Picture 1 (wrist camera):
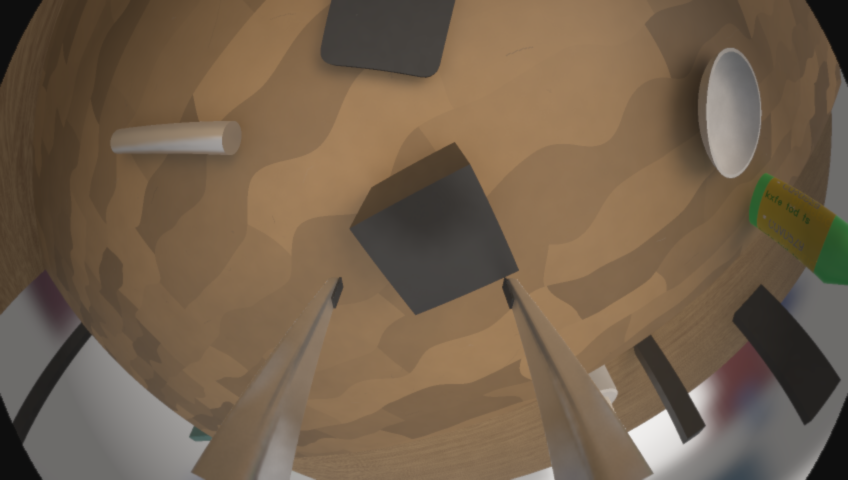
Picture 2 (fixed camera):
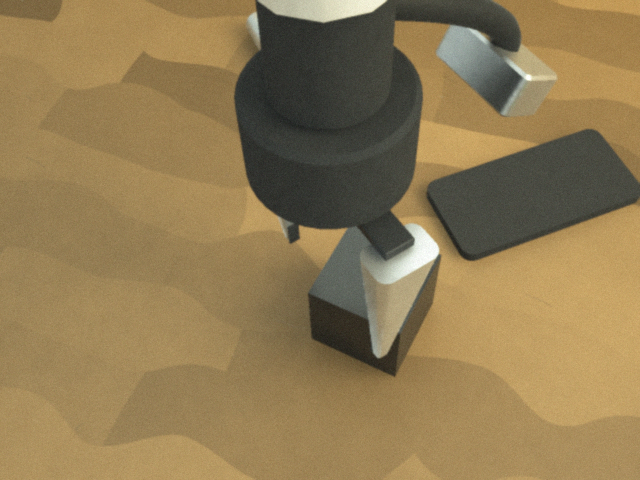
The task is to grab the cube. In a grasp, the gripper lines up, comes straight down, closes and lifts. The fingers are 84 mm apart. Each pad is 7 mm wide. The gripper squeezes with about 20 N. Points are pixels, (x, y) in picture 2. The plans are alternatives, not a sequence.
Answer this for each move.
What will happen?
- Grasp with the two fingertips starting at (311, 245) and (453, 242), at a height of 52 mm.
It slips out as the fingers close.
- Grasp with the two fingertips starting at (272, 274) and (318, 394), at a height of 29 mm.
The fingers miss it, and close on air.
